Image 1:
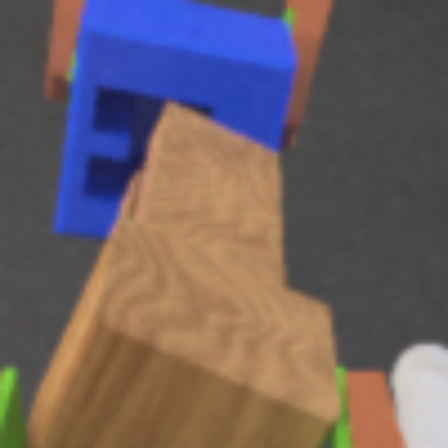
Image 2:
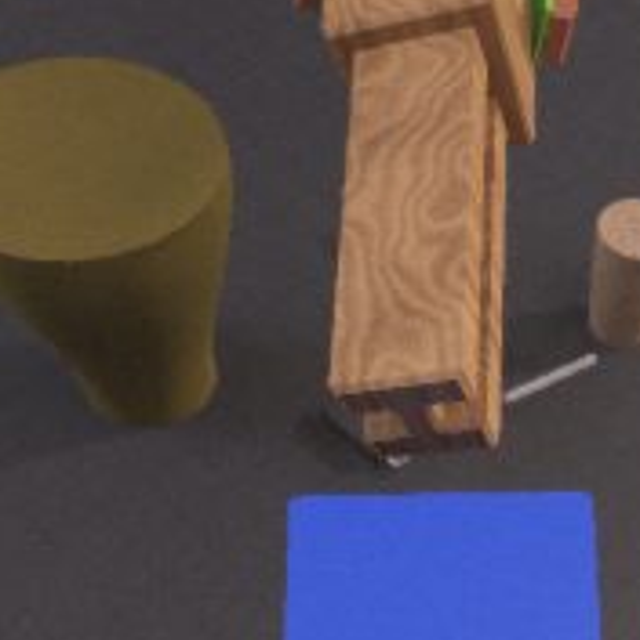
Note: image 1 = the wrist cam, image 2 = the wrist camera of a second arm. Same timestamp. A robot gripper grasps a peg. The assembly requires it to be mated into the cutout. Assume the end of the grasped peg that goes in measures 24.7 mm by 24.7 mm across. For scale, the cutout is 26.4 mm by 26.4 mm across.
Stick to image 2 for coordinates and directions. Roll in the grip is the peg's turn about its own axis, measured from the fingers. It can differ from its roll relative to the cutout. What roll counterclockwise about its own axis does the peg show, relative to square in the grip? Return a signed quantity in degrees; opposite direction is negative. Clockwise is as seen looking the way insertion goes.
-27
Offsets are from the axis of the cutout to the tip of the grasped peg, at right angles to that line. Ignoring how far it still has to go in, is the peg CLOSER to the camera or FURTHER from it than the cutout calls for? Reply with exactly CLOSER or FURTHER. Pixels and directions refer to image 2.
CLOSER
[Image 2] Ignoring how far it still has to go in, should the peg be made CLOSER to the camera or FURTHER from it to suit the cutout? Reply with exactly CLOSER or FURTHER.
FURTHER
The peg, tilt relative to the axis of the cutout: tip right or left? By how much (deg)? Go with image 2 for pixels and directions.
left, 2°
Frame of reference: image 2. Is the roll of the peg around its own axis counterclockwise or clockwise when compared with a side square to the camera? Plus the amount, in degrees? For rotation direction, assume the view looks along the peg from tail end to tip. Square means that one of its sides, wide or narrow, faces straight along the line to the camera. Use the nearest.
clockwise, 21°
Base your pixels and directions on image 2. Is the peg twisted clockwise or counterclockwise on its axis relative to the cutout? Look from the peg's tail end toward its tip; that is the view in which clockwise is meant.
clockwise
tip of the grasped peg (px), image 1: [199, 177]
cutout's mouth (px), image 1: [147, 152]
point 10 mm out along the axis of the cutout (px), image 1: [145, 167]
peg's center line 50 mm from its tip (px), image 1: [188, 276]
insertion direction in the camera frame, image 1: [-0.05, -0.54, 0.84]
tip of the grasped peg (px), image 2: [417, 421]
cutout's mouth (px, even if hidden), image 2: [479, 557]
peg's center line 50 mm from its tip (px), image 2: [428, 201]
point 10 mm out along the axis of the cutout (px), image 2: [478, 508]
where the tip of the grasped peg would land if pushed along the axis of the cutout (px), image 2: [417, 545]
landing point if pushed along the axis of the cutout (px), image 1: [198, 138]
